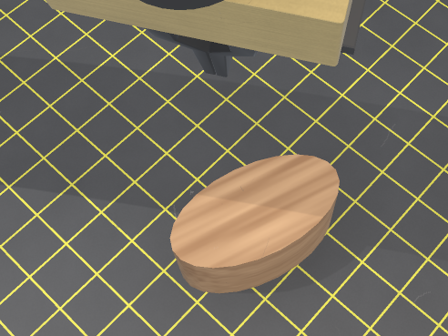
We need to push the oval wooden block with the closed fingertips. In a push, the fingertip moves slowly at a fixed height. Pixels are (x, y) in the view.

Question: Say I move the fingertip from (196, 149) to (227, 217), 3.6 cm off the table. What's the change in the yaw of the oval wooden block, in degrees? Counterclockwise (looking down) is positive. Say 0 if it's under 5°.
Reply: 35
